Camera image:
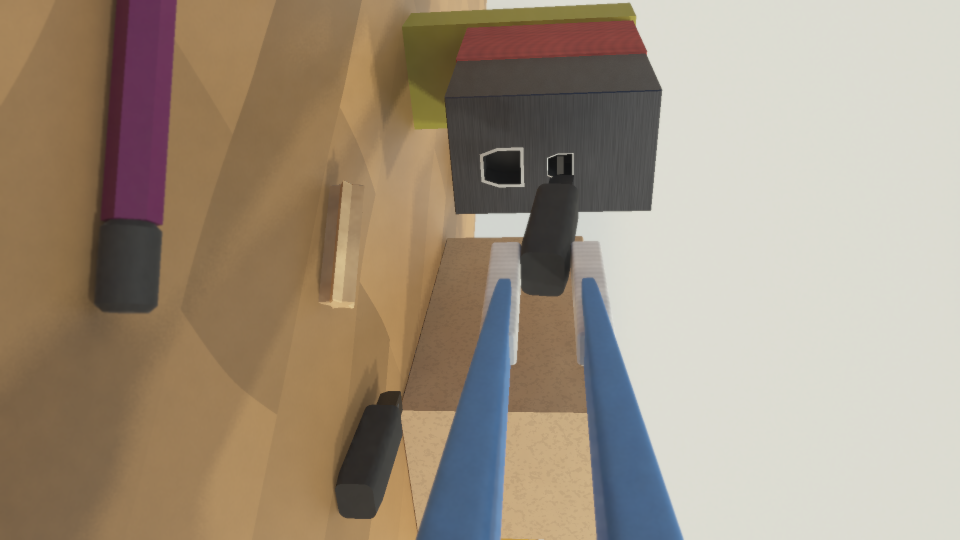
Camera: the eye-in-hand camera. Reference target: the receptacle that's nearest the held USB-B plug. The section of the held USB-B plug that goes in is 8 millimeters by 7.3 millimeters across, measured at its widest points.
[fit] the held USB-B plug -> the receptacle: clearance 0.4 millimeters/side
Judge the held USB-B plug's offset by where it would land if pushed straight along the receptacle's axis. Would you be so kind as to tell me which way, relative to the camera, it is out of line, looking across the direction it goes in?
Toward the camera

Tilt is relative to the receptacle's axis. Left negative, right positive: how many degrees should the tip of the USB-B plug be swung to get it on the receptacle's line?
-7.0°

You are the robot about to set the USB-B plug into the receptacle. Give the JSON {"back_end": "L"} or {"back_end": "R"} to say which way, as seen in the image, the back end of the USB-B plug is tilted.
{"back_end": "L"}
